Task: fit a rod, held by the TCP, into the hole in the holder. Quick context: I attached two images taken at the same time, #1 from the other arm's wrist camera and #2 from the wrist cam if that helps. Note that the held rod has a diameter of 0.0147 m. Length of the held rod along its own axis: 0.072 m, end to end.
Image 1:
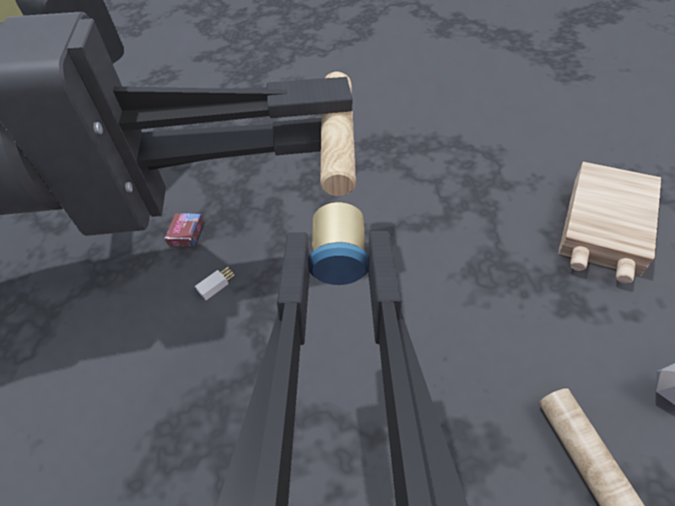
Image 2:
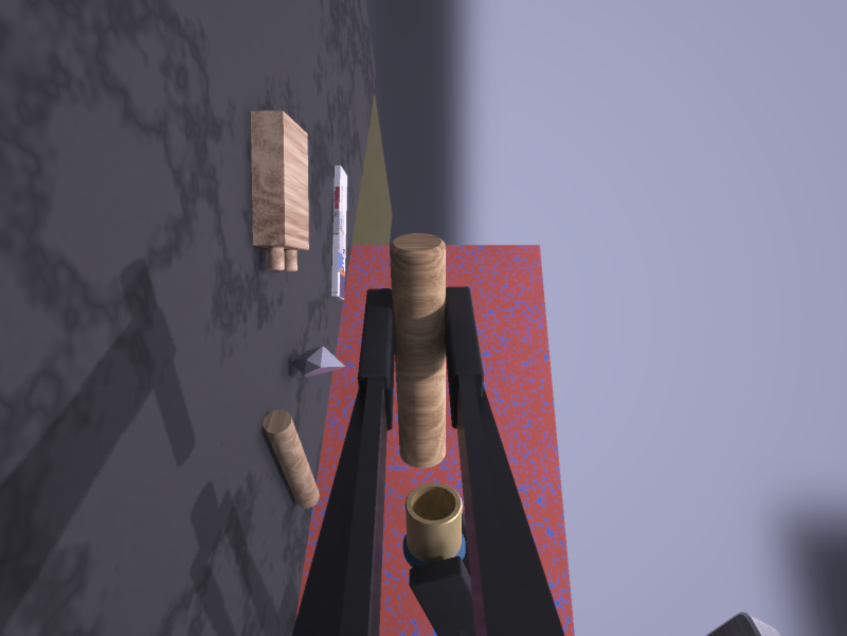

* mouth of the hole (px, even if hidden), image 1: (338, 219)
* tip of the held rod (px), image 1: (338, 185)
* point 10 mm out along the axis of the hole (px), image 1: (337, 200)
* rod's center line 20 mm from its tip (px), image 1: (337, 153)
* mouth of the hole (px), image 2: (433, 502)
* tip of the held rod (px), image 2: (422, 454)
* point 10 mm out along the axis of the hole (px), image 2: (433, 480)
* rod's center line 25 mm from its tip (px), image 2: (421, 390)
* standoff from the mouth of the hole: 21.3 mm
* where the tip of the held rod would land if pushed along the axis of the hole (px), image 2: (424, 502)
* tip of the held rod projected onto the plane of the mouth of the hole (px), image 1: (338, 224)
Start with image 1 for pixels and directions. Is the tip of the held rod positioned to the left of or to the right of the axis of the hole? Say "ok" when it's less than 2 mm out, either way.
ok
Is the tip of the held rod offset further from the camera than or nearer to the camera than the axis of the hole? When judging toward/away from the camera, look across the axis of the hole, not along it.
further
